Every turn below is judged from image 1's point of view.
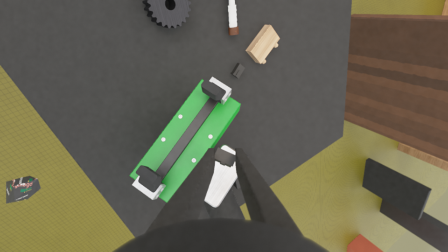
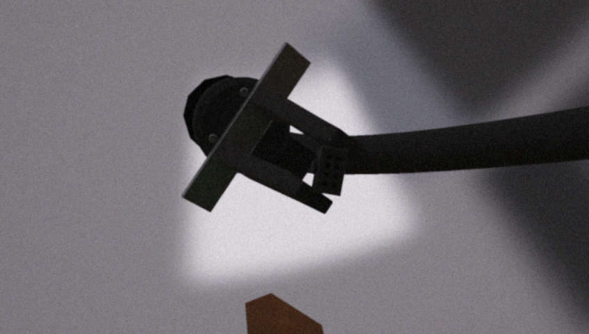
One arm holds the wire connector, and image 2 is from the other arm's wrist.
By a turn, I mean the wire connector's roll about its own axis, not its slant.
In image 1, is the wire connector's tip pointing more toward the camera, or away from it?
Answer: away
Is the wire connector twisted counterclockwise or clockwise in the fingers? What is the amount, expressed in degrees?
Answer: clockwise, 24°
